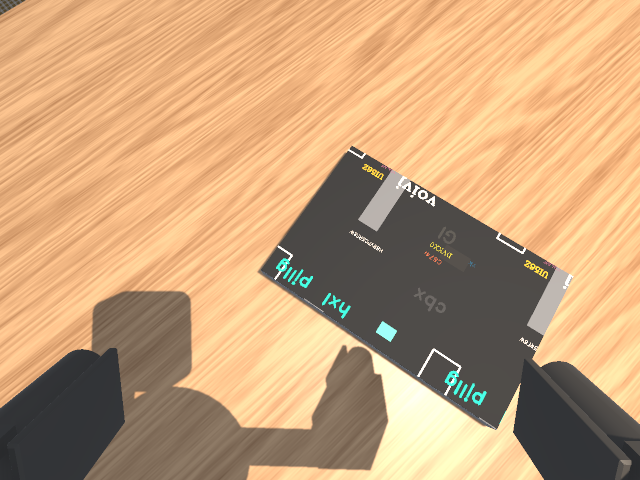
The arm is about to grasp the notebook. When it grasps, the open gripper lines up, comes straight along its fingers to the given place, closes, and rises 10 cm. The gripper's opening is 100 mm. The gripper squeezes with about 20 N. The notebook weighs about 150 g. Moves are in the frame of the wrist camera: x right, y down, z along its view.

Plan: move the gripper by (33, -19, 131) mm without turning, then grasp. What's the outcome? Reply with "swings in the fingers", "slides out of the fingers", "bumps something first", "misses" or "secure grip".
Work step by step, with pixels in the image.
Open fingertips: (289, 271) and (461, 275)
Their height above the table: 11 mm
Way in: a finger hits the notebook at (467, 296).
Answer: bumps something first

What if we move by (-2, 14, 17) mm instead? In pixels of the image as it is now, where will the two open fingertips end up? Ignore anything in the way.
(142, 410) and (480, 419)

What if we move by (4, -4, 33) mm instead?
(181, 337) and (478, 344)
